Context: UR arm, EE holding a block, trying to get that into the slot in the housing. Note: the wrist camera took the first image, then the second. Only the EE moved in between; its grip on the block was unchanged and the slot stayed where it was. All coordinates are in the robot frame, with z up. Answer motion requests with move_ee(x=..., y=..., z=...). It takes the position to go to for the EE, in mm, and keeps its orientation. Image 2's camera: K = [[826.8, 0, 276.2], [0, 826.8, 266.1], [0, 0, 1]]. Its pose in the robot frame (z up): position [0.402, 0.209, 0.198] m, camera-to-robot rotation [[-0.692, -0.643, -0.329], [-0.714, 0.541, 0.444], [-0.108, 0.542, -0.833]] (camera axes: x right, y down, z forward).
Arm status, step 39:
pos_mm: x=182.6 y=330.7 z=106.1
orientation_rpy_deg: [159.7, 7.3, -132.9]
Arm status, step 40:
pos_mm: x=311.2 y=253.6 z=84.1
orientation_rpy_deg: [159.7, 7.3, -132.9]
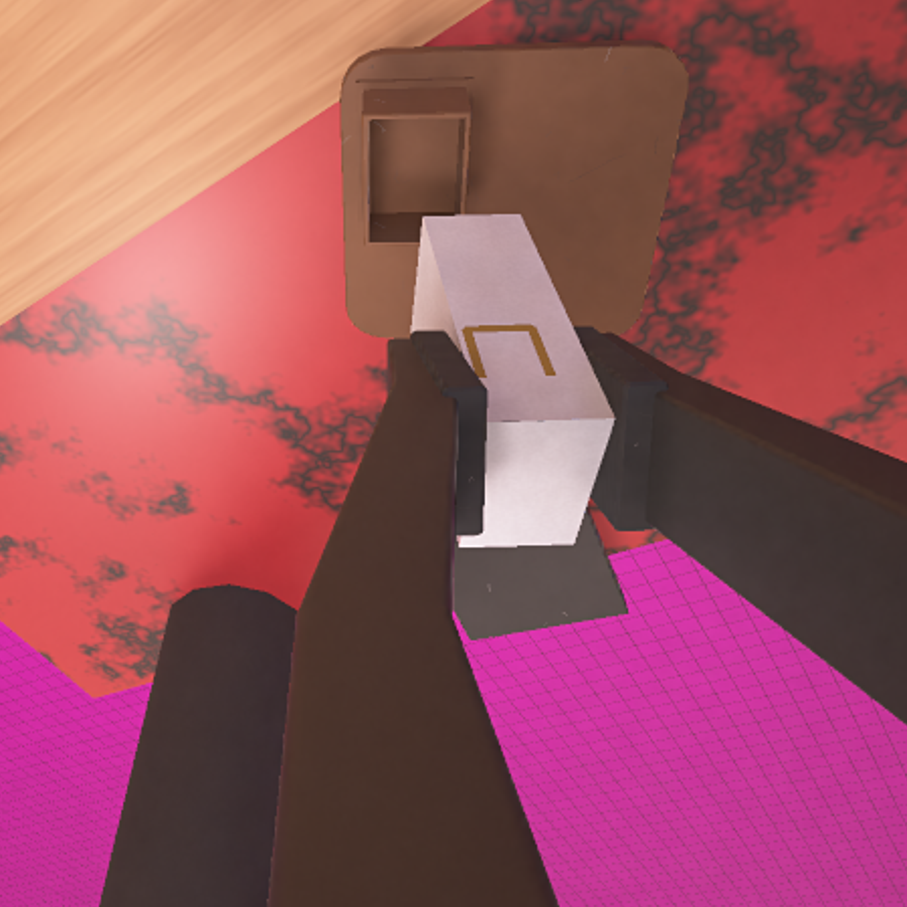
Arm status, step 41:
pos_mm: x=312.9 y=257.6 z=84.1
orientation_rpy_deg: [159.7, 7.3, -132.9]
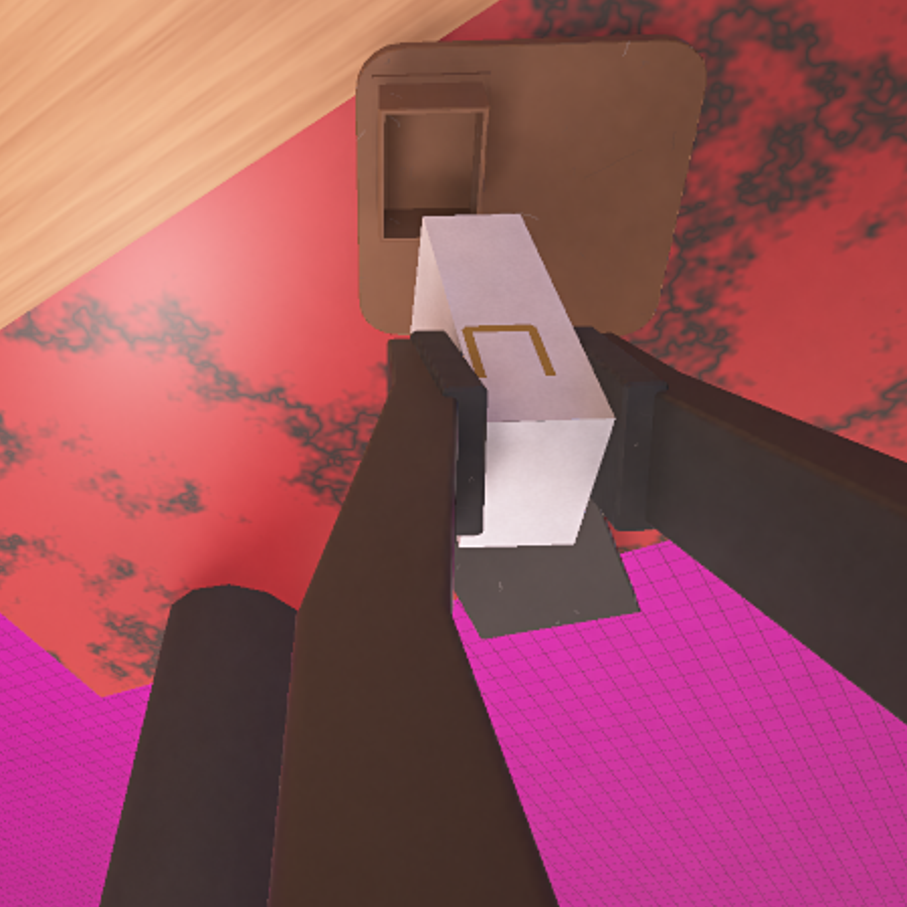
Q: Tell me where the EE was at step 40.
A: x=311.2 y=253.6 z=84.1
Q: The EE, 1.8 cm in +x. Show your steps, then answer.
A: Now at x=312.9 y=257.6 z=84.1
Move by x=18.0 y=0.0 z=0.0
x: 312.9 + 18.0 = 330.9
y: 257.6 + 0.0 = 257.6
z: 84.1 + 0.0 = 84.1
Answer: move_ee(x=330.9, y=257.6, z=84.1)
